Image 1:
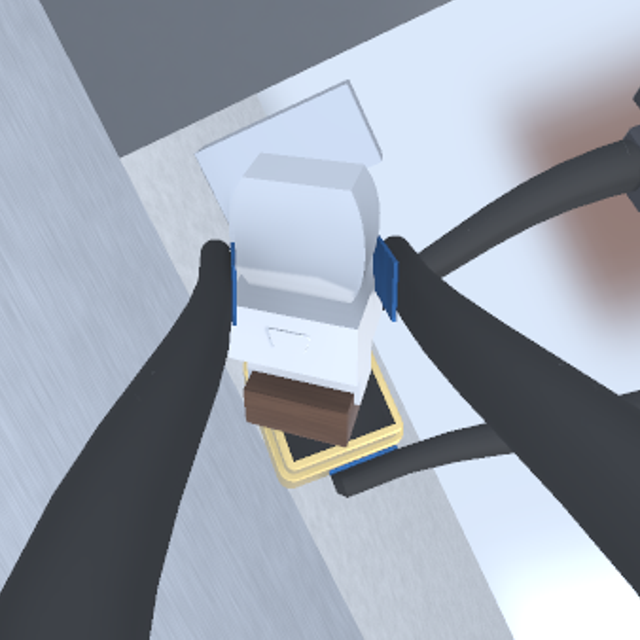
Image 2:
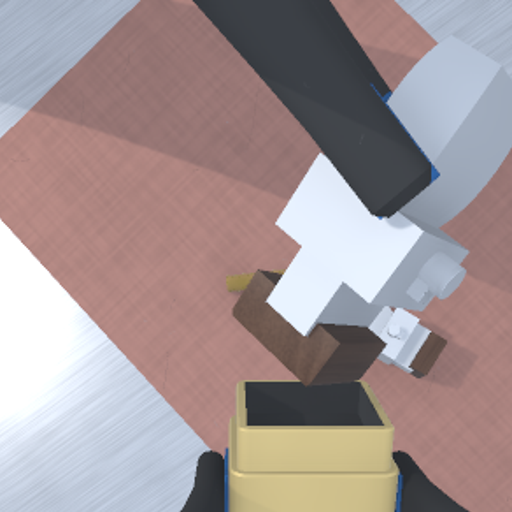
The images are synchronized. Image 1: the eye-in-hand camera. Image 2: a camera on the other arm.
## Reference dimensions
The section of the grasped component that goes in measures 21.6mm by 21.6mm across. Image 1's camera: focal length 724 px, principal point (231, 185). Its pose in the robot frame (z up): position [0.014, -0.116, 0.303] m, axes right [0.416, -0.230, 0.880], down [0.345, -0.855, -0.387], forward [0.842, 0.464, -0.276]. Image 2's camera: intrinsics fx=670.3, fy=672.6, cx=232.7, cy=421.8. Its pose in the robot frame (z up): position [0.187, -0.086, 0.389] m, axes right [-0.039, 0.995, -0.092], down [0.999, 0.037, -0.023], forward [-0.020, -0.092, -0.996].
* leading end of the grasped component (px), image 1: (310, 399)
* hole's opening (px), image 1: (324, 389)
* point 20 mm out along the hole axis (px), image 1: (331, 368)
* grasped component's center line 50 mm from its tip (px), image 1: (304, 202)
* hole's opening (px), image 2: (308, 402)
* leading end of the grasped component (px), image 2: (295, 350)
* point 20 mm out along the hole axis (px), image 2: (313, 300)
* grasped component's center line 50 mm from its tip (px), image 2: (464, 112)
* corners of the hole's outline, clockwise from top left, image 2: (244, 382), (360, 382), (384, 425), (246, 425)
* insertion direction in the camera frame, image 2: [0.00, 0.93, 0.37]
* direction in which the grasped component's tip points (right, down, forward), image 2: [-0.52, 0.74, 0.44]
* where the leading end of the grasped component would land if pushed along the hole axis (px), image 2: (293, 393)
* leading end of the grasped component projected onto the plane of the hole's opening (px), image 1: (308, 407)

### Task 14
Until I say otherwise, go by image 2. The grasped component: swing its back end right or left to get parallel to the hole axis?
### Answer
left

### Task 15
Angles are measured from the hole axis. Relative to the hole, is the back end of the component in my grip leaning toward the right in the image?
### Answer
Yes

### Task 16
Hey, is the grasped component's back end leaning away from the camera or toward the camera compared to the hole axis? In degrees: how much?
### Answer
toward, 5°

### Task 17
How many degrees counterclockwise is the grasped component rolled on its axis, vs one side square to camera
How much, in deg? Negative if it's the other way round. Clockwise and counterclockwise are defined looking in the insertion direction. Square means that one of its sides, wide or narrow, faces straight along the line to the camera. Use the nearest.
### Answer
-24

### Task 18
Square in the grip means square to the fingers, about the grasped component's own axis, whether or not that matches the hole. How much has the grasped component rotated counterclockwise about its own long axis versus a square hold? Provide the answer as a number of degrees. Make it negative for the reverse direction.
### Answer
-23

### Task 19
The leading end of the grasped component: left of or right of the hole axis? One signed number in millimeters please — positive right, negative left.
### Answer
-3

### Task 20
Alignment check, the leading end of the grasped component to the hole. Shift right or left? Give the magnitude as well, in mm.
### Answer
right, 3 mm

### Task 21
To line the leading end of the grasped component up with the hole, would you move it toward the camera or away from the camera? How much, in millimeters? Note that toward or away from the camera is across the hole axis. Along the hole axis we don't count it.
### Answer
toward, 5 mm

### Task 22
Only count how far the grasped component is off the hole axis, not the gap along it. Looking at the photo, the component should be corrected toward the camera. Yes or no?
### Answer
Yes
